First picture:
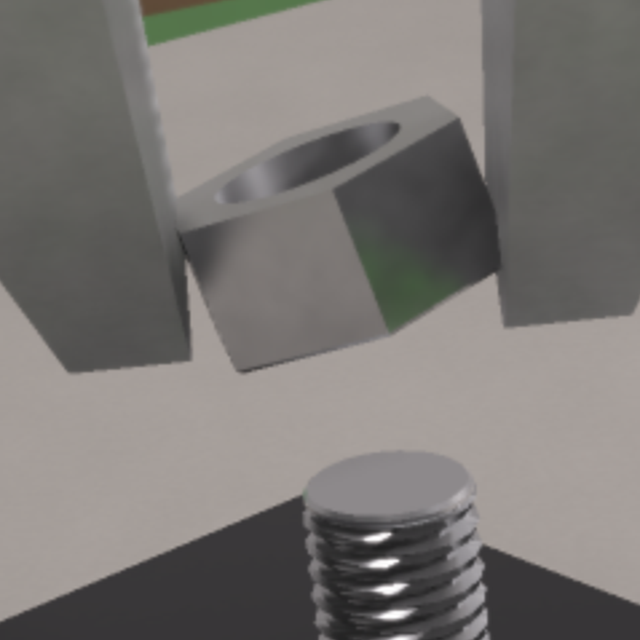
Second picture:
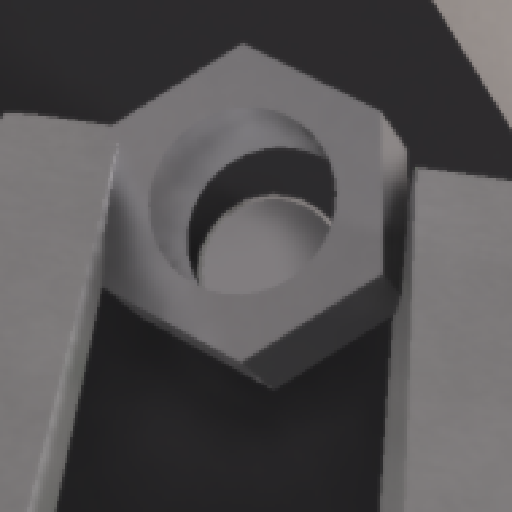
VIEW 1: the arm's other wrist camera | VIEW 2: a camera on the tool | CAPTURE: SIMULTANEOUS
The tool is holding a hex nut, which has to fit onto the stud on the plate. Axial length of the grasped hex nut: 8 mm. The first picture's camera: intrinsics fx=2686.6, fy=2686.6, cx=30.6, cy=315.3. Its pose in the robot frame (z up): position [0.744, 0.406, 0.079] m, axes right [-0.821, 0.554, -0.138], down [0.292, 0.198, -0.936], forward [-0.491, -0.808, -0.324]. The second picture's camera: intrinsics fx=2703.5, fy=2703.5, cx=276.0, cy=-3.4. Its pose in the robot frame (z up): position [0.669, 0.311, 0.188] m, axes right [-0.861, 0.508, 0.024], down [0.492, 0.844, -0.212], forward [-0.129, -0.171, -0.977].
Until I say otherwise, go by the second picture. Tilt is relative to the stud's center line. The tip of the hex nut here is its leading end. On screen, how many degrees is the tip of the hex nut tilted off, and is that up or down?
7°, down
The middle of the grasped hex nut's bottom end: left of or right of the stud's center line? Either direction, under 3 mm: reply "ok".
ok
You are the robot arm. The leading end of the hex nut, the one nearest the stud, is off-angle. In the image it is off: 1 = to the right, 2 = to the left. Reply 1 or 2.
1
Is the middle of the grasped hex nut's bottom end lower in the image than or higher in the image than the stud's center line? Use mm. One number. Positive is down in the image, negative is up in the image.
-1
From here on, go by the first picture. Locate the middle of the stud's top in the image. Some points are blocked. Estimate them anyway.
(387, 482)
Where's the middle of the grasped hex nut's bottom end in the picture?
(362, 302)
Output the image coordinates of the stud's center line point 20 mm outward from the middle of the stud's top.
(351, 142)
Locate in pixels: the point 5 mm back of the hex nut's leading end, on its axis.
(330, 220)
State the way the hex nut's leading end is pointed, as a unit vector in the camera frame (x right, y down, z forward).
[0.38, 0.90, 0.20]
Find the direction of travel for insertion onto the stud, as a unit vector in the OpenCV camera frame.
[0.14, 0.94, 0.32]
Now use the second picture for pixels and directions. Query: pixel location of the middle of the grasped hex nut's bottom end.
(275, 235)
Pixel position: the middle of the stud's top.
(274, 270)
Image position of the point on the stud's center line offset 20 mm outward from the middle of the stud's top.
(283, 230)
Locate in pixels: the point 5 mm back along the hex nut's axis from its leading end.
(256, 214)
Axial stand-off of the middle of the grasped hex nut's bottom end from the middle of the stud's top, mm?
11 mm
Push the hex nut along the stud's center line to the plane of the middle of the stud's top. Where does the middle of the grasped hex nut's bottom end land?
(271, 256)
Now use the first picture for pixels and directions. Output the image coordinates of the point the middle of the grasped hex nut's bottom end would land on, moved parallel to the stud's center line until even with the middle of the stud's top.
(381, 476)
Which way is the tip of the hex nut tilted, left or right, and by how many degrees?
Right, 15 degrees
